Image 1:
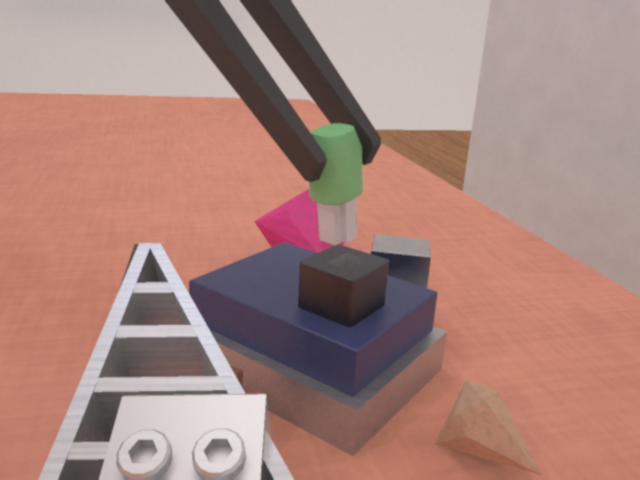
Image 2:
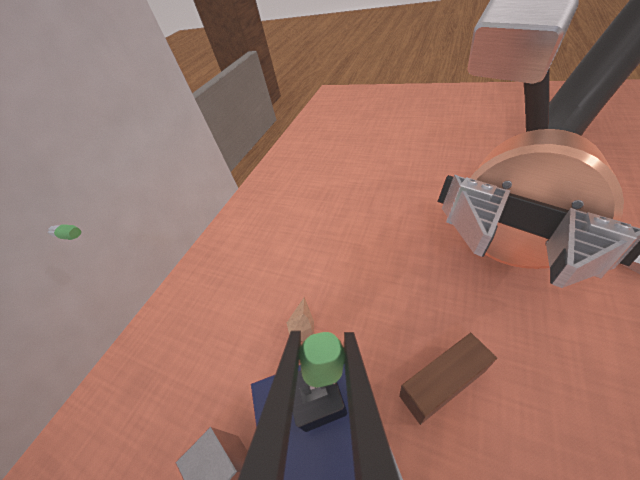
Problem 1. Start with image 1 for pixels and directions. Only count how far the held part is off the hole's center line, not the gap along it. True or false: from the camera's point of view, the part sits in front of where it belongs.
True
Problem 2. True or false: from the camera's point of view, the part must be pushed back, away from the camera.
True
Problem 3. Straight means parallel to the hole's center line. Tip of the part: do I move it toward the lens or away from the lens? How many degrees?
Toward the lens, 7°
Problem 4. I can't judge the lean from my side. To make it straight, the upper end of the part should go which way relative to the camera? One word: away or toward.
away
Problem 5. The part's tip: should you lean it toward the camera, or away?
toward
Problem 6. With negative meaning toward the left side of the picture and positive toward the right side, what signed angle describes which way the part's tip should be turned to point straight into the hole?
-6°
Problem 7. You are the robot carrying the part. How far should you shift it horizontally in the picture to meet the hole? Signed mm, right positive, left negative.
+2.7 mm
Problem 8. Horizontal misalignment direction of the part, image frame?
left
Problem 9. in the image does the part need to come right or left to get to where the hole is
right
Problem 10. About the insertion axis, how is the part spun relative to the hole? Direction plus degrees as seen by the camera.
CW 4°
